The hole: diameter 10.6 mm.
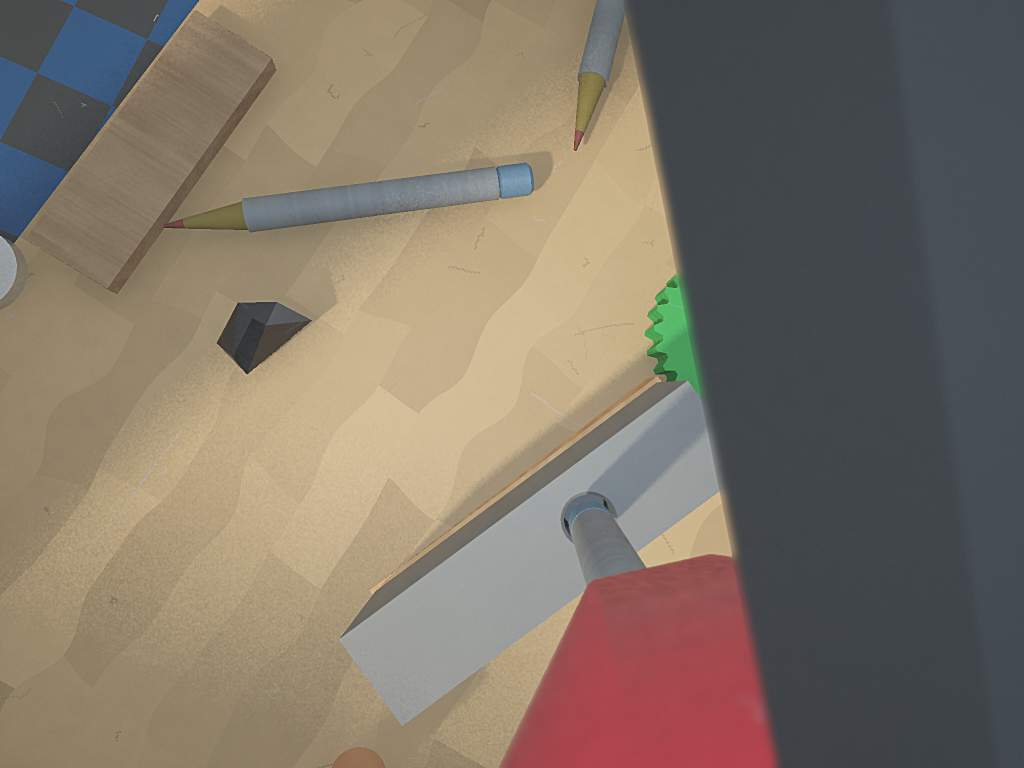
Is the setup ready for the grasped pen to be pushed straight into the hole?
Yes. It's lined up and straight, so guide it straight in.
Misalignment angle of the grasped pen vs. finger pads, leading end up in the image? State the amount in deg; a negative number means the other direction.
-10
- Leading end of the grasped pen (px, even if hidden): (590, 522)
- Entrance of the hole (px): (589, 519)
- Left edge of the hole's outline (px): (564, 519)
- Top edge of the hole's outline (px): (589, 494)
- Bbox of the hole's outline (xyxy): [564, 494, 614, 544]
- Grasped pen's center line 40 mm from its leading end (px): (613, 571)
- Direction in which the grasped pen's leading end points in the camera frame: [0.02, 0.01, 1.00]
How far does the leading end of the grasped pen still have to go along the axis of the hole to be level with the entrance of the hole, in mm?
Unclear when looking along the axis: probably 0 to 13 mm. A look from the side would settle it.
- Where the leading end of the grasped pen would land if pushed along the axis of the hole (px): (588, 518)
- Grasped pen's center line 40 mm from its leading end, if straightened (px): (613, 571)
